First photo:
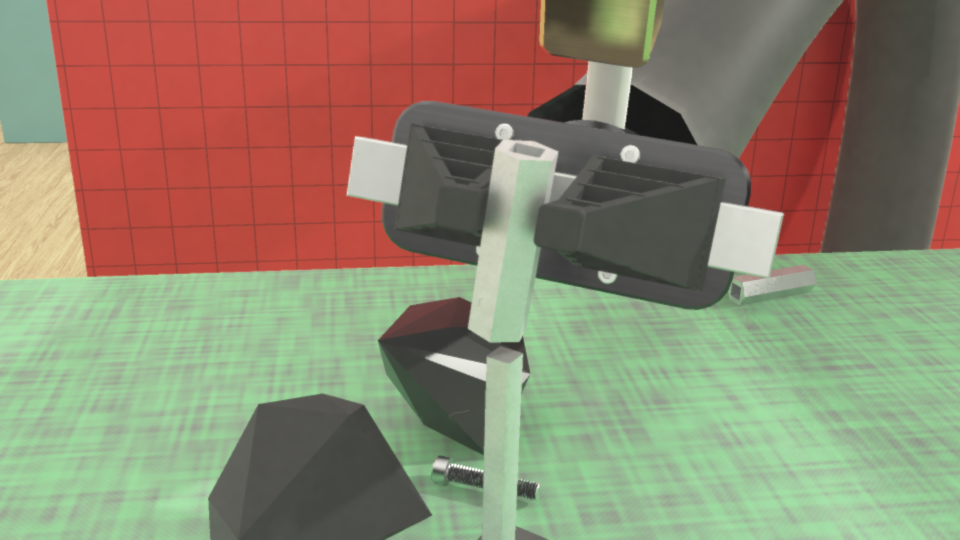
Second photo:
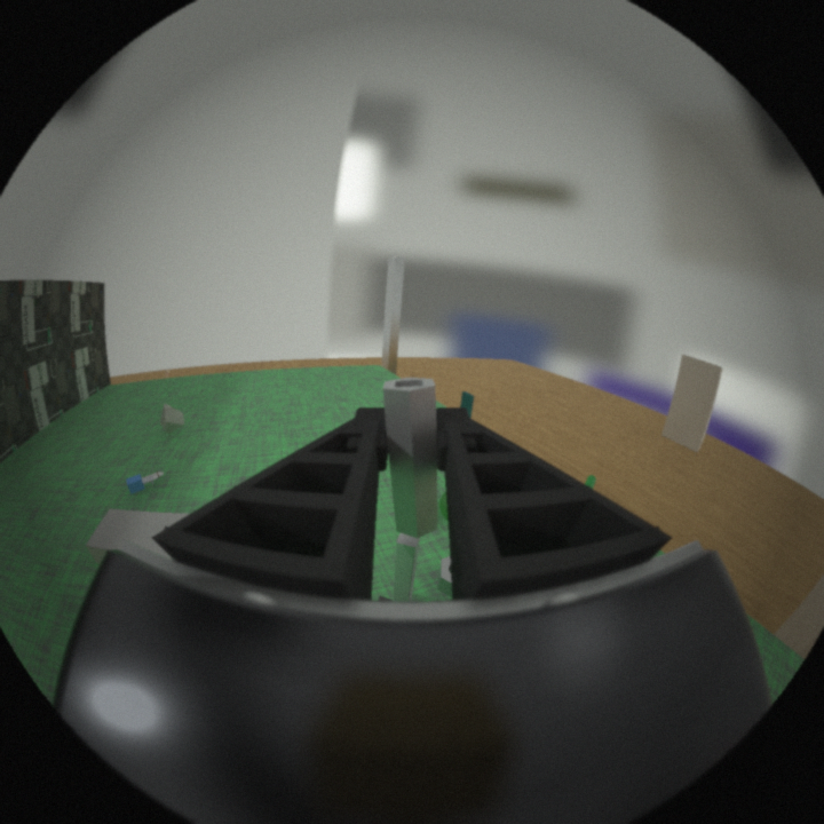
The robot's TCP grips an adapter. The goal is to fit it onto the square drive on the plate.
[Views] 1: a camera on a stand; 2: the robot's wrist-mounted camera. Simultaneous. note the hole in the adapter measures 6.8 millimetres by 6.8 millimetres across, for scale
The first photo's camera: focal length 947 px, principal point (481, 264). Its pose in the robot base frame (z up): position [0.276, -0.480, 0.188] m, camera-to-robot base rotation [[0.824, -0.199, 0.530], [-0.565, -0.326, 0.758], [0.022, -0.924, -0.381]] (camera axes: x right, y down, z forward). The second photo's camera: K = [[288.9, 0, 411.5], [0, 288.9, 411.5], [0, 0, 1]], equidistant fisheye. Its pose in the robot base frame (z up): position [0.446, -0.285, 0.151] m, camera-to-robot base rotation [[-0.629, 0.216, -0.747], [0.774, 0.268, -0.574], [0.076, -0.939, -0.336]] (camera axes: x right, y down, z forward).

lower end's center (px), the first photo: (497, 329)
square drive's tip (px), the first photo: (504, 354)
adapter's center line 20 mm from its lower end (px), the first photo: (510, 250)
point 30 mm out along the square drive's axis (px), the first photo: (509, 233)
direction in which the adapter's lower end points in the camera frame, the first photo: [-0.14, 0.90, 0.42]
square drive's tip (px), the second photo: (408, 538)
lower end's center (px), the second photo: (416, 523)
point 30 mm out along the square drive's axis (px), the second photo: (416, 456)
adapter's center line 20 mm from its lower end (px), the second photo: (413, 467)
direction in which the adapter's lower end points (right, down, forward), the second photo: [0.05, 0.94, 0.32]
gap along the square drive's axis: 6.4 mm
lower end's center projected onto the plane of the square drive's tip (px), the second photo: (414, 538)
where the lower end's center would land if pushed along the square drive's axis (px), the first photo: (496, 354)

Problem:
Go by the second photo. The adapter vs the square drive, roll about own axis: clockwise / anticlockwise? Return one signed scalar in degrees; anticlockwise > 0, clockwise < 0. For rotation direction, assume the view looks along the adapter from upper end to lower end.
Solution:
17.8

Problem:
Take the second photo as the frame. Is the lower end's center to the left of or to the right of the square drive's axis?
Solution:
right

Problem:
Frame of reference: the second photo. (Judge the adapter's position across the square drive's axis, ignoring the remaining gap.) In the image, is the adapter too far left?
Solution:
No

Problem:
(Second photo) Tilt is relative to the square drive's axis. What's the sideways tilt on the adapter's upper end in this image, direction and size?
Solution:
Left, 7.3°
